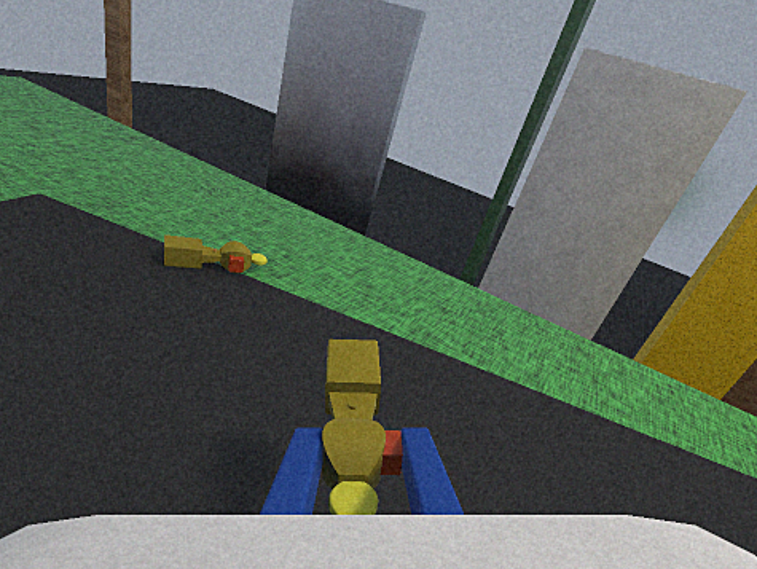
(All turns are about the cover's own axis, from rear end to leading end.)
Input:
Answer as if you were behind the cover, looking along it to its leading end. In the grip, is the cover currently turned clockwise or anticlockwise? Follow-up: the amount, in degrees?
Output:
Clockwise, 3°
